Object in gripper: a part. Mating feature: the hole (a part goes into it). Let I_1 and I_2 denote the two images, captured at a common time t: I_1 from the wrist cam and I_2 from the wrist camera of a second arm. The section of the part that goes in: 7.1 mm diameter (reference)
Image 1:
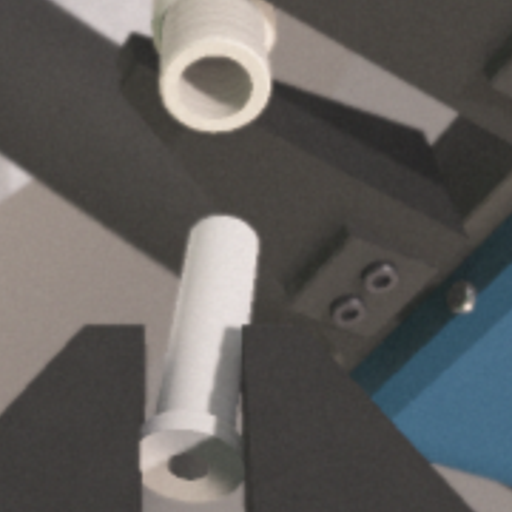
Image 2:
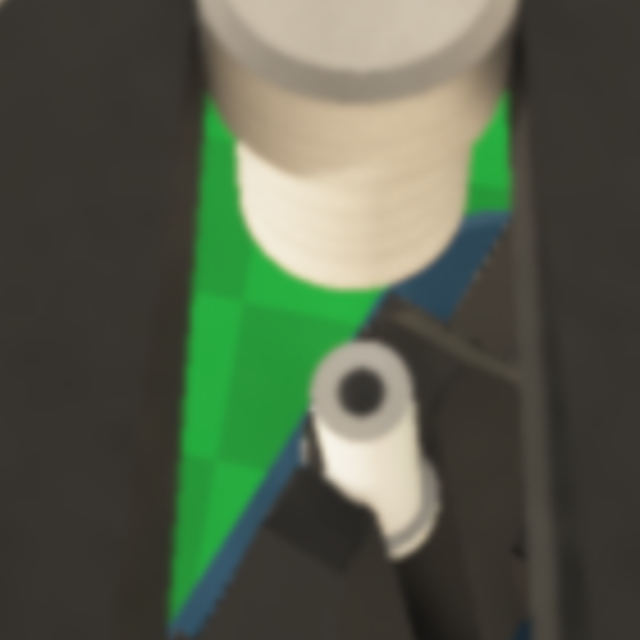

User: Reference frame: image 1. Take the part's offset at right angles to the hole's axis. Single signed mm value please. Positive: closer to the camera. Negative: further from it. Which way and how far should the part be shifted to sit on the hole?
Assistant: 1.3
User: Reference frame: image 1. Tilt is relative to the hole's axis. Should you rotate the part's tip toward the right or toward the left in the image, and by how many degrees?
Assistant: Toward the left, 7°
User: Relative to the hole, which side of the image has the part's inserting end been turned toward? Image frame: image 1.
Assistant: Right
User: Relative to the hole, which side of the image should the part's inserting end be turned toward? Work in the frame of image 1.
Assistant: Left
